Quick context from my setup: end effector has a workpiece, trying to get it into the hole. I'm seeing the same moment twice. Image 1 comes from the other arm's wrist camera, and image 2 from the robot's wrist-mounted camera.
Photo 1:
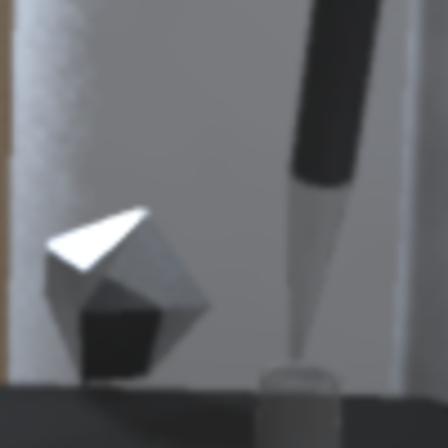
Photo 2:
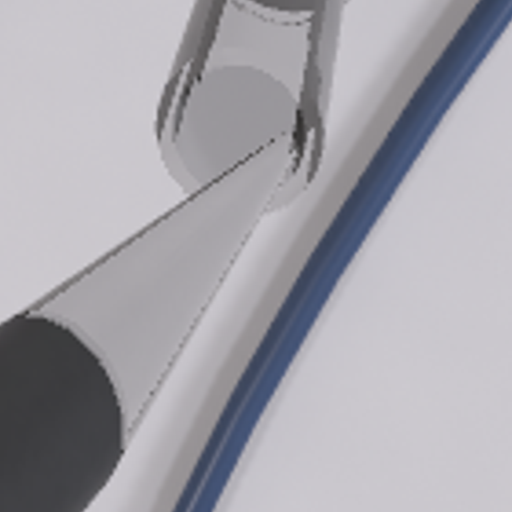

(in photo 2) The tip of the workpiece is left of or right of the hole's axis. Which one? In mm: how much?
Right, 5 mm
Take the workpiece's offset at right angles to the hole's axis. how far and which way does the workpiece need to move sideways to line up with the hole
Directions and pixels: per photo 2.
5 mm left
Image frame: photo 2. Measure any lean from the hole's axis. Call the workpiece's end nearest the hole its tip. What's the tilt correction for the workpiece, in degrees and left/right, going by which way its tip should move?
18° left
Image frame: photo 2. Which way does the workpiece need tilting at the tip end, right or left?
Left
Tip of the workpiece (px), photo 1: (294, 357)
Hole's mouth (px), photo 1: (301, 374)
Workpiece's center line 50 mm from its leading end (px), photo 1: (328, 129)
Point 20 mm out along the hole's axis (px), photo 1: (305, 274)
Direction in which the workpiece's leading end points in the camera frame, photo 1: [-0.05, 0.88, 0.47]
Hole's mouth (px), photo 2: (239, 132)
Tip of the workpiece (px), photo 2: (286, 147)
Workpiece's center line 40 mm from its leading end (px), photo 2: (57, 395)
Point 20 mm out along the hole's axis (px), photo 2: (209, 252)
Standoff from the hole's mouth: 2 mm
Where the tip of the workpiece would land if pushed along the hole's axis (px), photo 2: (288, 136)
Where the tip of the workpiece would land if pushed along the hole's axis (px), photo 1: (294, 368)
